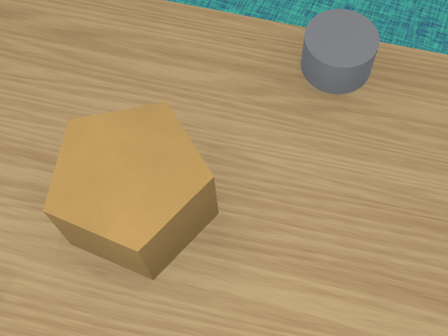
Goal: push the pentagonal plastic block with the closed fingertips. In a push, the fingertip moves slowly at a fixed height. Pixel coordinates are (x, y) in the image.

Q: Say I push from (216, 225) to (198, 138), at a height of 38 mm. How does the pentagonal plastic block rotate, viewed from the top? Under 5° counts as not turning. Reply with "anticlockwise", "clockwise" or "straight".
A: anticlockwise
